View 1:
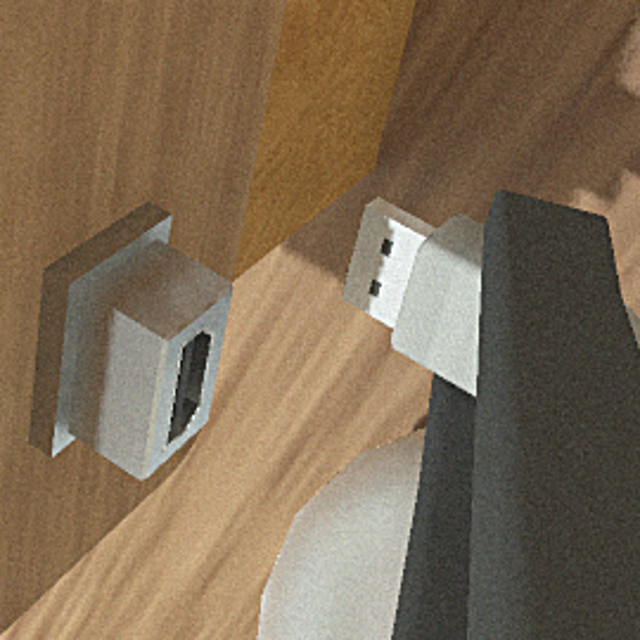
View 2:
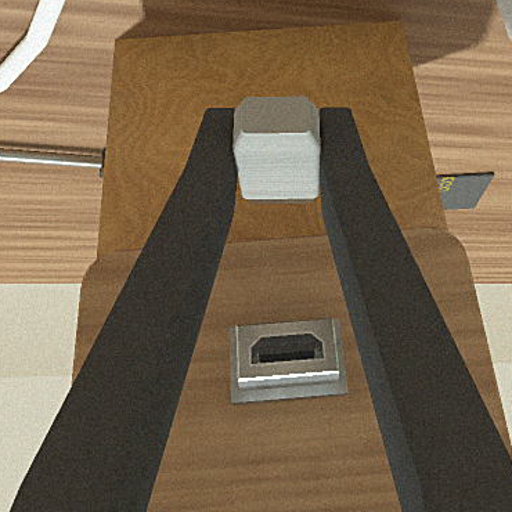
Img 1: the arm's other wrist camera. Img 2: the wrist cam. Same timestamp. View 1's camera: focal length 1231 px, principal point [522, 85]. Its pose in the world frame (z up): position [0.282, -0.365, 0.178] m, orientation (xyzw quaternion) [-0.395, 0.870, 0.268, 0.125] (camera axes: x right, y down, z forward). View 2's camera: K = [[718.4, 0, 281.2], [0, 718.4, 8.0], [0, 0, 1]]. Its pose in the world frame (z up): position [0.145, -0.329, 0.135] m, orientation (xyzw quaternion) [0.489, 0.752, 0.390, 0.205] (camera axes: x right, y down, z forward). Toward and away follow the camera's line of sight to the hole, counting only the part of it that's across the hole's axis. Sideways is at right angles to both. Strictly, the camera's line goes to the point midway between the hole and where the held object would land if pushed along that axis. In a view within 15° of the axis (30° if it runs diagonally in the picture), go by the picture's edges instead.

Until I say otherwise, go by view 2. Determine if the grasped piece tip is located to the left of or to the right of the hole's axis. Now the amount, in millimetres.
0.2 mm left
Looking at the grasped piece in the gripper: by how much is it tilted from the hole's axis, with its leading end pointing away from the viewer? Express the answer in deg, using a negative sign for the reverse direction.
1.3
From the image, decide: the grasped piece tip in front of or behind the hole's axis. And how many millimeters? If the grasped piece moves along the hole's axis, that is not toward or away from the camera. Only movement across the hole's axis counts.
32.1 mm behind
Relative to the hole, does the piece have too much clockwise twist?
Yes.
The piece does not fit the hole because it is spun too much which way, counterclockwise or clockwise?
clockwise
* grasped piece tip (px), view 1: [361, 244]
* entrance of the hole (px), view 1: [189, 384]
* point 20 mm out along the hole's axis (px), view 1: [355, 486]
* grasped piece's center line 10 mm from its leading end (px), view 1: [430, 282]
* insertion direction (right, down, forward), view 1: [-0.86, -0.43, 0.26]
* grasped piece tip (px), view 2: [281, 194]
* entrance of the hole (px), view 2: [286, 348]
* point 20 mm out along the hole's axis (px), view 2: [286, 321]
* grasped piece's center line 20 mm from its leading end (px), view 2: [278, 156]
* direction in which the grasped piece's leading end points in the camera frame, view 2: [0.03, 0.59, 0.80]
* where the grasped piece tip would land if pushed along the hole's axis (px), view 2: [281, 194]
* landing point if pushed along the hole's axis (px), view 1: [359, 243]
